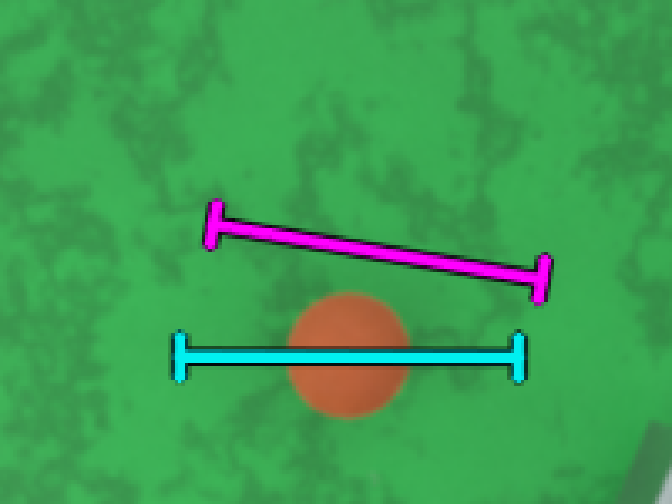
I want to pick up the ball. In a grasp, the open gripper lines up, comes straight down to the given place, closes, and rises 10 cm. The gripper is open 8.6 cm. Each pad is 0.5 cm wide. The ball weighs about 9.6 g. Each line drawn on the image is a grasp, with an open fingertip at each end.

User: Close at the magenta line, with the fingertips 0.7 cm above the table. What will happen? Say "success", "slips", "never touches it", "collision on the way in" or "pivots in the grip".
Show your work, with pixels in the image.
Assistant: Open fingertips: [213, 224] and [541, 279]
Way in: clear.
Between the pads: nothing. They close 0.9 cm to the side of it.
Answer: never touches it
